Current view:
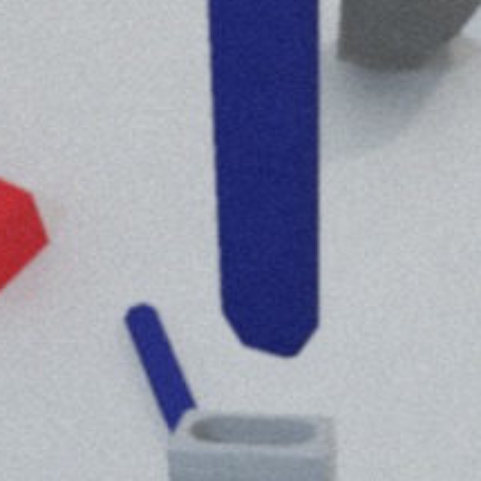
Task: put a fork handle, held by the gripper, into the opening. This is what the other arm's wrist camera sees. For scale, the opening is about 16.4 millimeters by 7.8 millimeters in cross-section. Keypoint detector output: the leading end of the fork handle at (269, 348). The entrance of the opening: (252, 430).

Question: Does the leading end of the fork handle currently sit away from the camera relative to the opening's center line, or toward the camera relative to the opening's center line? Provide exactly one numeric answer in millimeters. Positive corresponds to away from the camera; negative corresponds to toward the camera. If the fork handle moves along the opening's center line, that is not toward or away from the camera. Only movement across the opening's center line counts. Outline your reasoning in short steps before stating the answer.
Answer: Leading end at (269, 348), opening at (252, 430)
Gap along the axis ≈ 11.2 mm
Pushed straight in, it lands at (272, 431)
Its miss has a component of 1.2 px toward the camera
Scale that way ≈ 3.47 px/mm
Offset = 1.2 / 3.47 = 0.3 mm
Answer: -0.3
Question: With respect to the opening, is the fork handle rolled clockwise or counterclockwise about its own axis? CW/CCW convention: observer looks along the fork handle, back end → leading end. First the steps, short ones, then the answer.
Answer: Across its leading end, its midline runs from (243, 340) to (297, 356)
Matched to the opening, that would run from (237, 346) to (302, 350)
So it's rolled about 26° clockwise
Answer: clockwise
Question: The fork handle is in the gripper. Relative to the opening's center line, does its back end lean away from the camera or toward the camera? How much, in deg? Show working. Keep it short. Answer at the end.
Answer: Leading end at (269, 348)
30 mm back along its center line: (264, 98)
If it were straight, that would be at (261, 95)
The difference has a component of 2.7 px toward the camera
At about 1.67 px/mm, that's 2.7 / 1.67 = 1.6 mm
Its back end leans asin(1.6 / 30) = 3° that way, so its leading end points away from the camera
Answer: toward, 3°
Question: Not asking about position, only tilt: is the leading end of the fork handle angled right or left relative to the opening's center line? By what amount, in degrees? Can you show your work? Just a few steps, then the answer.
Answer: Leading end at (269, 348)
30 mm back along its center line: (264, 98)
If it were straight, that would be at (261, 95)
The difference has a component of 2.7 px right
At about 9.12 px/mm, that's 2.7 / 9.12 = 0.3 mm
Its back end leans asin(0.3 / 30) = 1° that way, so its leading end points left
Answer: left, 1°
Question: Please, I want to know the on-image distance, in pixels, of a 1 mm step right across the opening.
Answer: 7.9
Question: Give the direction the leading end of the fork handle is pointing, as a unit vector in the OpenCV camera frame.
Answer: [0.03, 0.87, 0.49]
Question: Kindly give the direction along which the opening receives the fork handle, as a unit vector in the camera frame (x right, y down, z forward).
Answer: [0.04, 0.90, 0.44]
